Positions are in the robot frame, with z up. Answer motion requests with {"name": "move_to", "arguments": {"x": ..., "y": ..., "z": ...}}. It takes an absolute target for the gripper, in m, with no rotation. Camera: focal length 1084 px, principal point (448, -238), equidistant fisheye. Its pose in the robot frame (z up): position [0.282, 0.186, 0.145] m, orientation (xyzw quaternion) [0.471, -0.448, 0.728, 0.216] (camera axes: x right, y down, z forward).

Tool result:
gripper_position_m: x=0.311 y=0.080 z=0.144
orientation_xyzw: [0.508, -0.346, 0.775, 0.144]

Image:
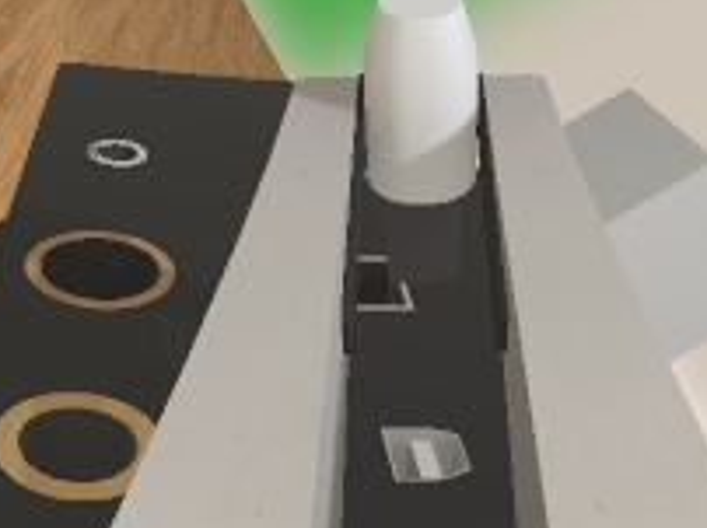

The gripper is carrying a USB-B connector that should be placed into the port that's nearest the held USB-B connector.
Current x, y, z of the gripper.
x=0.311 y=0.080 z=0.144

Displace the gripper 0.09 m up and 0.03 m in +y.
{"name": "move_to", "arguments": {"x": 0.311, "y": 0.110, "z": 0.234}}

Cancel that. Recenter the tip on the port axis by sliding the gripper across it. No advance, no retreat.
{"name": "move_to", "arguments": {"x": 0.305, "y": 0.087, "z": 0.145}}
